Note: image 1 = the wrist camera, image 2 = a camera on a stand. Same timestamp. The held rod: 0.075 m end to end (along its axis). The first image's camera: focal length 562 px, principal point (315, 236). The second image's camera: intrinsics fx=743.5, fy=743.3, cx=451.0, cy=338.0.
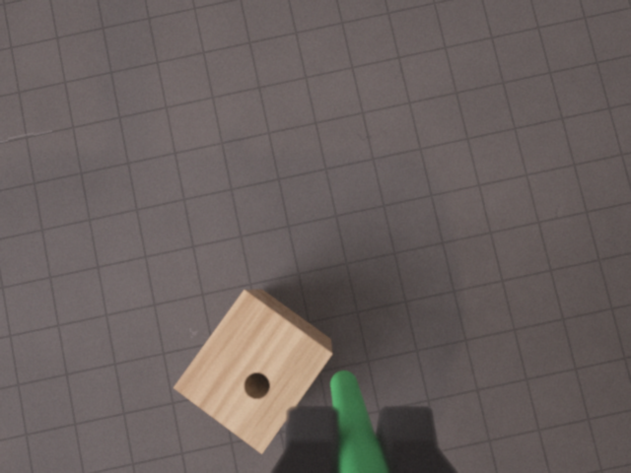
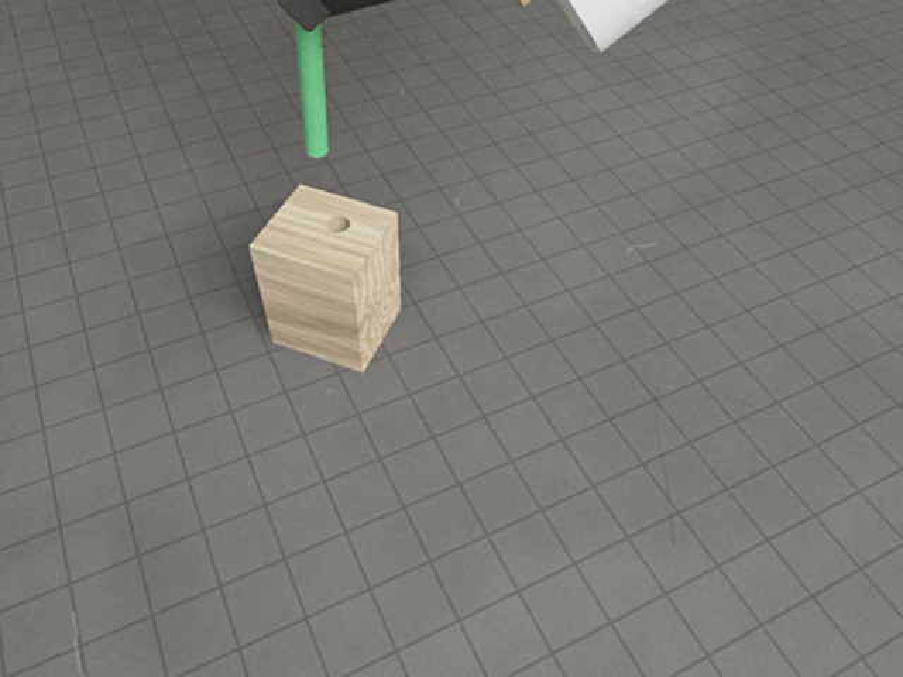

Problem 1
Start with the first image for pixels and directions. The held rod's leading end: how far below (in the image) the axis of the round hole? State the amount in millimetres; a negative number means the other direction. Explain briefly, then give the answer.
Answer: Tip at (344, 384), round hole at (256, 385)
Gap along the axis ≈ 9.2 mm
Pushed straight in, it lands at (342, 378)
Its miss has a component of 8.1 px up in the image
Scale that way ≈ 3.97 px/mm
Offset = 8.1 / 3.97 = 2.0 mm
So: -2.0
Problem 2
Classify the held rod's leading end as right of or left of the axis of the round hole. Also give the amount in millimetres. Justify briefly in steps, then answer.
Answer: Tip at (344, 384), round hole at (256, 385)
Gap along the axis ≈ 9.2 mm
Pushed straight in, it lands at (342, 378)
Its miss has a component of 86.0 px right
Scale that way ≈ 3.89 px/mm
Offset = 86.0 / 3.89 = 22.1 mm
So: right, 22.1 mm
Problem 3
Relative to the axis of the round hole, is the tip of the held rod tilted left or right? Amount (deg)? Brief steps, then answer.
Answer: Tip at (344, 384)
50 mm back along its center line: (360, 459)
If it were straight, that would be at (354, 440)
The difference has a component of 6.0 px right
At about 6.61 px/mm, that's 6.0 / 6.61 = 0.9 mm
Its back end leans asin(0.9 / 50) = 1° that way, so its tip points left
So: left, 1°
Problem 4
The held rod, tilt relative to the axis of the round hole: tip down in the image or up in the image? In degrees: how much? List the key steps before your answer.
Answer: Tip at (344, 384)
50 mm back along its center line: (360, 459)
If it were straight, that would be at (354, 440)
The difference has a component of 18.5 px down in the image
At about 6.8 px/mm, that's 18.5 / 6.8 = 2.7 mm
Its back end leans asin(2.7 / 50) = 3° that way, so its tip points up in the image
So: up, 3°
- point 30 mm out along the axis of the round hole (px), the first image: (239, 411)
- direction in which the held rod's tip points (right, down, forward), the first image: [0.00, 0.04, 1.00]
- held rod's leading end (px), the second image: (316, 150)
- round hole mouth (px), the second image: (338, 224)
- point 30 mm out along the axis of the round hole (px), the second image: (327, 132)
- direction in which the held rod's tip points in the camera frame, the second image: [-0.08, 0.66, 0.75]
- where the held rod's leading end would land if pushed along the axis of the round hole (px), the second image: (320, 176)
